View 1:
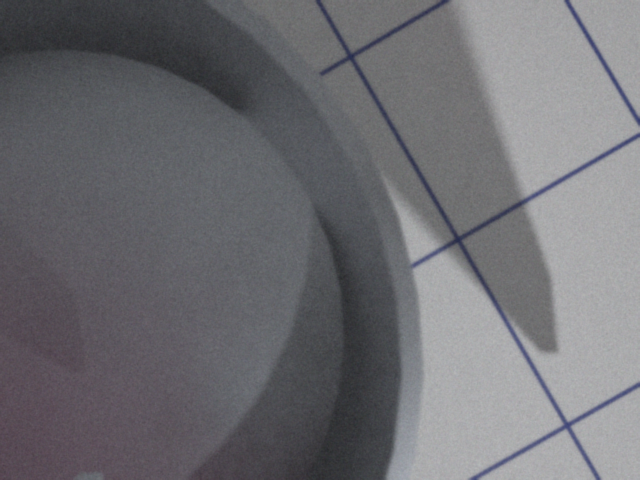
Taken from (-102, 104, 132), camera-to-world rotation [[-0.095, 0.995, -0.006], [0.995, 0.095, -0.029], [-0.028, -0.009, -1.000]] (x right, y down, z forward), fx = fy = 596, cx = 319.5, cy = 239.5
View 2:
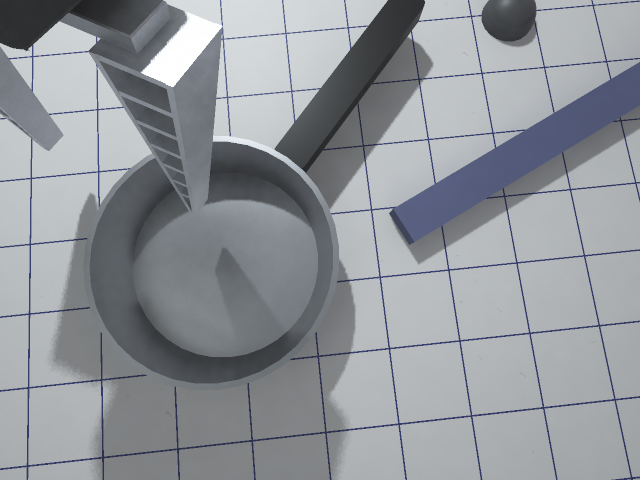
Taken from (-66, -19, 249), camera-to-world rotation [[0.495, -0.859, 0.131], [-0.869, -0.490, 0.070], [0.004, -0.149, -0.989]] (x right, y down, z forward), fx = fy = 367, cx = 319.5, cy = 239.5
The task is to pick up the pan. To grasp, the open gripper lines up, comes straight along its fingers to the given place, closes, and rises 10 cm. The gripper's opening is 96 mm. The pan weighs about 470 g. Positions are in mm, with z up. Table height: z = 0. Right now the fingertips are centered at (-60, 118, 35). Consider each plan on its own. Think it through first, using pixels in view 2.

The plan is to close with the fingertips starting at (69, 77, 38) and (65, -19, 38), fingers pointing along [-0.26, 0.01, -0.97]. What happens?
Open fingertips: (291, 33) and (422, 108)
Their height above the table: 38 mm
Way in: clear.
Between the pads: nothing. They close 4 mm short of it.
Answer: The fingers miss it, and close on air.

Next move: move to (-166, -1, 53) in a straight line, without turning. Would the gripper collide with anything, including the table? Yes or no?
Path of the gripper's tip: (125, 173) to (185, 454)
Height above the table: 35 mm to 53 mm
Nothing is in the way.
Answer: No
